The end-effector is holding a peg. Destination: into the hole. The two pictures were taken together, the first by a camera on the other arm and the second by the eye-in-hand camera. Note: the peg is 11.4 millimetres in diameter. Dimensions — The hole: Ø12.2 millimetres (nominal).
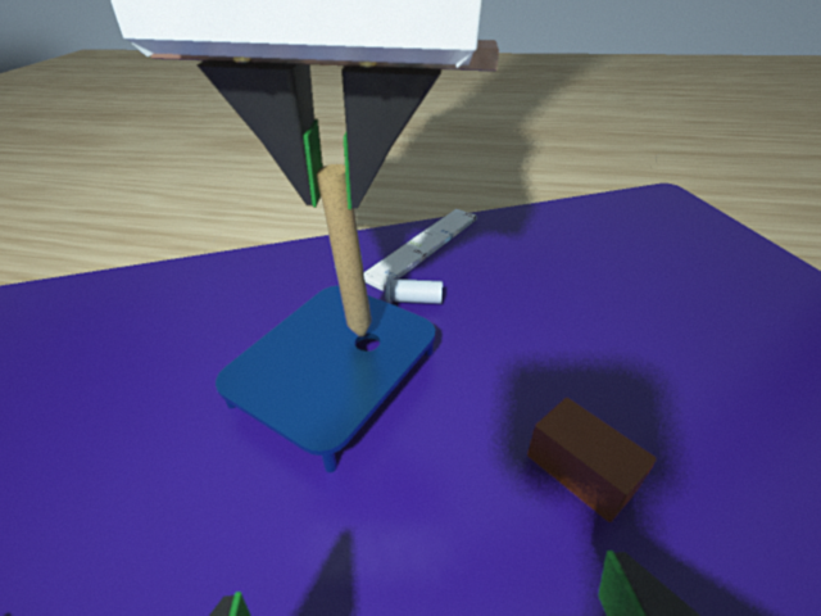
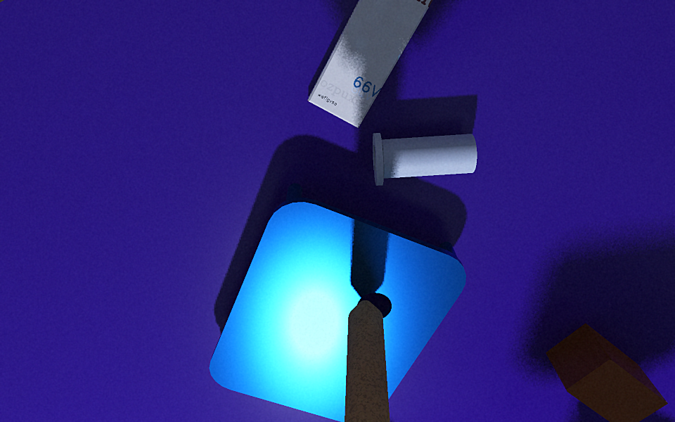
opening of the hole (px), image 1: (367, 342)
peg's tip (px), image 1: (361, 332)
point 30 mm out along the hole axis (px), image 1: (361, 291)
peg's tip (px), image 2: (365, 305)
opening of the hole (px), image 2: (374, 306)
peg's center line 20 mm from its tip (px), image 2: (365, 346)
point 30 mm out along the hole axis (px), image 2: (382, 372)
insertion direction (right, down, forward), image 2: [-0.01, -0.46, 0.89]
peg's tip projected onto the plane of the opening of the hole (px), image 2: (364, 300)
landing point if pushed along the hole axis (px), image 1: (361, 337)
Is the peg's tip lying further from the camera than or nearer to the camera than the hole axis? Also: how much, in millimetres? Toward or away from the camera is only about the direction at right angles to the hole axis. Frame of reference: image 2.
3 mm nearer
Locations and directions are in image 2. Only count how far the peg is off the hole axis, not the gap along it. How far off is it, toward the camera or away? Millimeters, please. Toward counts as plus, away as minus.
+3 mm
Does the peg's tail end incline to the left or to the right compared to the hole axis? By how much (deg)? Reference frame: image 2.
2.9 degrees left
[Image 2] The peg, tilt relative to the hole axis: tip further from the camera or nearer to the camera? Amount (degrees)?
1.1 degrees further
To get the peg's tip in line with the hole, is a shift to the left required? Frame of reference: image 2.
no
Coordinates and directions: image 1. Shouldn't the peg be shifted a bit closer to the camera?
Yes
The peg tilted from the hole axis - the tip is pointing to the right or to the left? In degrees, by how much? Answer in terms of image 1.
2.6 degrees right
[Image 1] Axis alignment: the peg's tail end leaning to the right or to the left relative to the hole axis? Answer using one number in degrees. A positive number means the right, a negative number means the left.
-2.6
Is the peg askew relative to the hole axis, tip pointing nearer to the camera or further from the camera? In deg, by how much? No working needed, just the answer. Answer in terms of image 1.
1.7 degrees nearer
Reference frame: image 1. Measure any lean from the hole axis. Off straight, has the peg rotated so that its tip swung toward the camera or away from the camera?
Toward the camera
